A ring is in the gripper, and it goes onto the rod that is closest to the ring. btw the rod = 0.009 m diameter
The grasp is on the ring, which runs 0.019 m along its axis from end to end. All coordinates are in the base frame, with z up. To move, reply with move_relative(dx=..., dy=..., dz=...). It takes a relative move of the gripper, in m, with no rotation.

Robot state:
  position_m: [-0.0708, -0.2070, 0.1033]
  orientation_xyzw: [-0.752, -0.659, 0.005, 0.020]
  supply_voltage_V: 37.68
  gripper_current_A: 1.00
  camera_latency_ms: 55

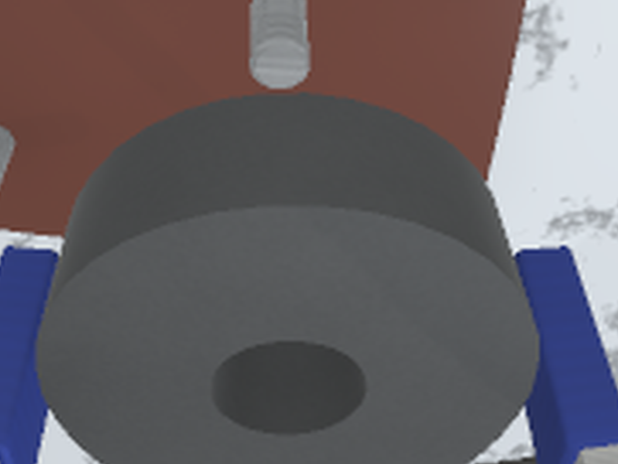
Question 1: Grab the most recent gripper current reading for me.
1.00 A

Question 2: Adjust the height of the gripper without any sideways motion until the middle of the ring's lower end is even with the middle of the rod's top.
move_relative(dx=0.0000, dy=0.0000, dz=-0.0406)

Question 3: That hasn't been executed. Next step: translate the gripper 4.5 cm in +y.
move_relative(dx=0.0000, dy=0.0450, dz=0.0000)
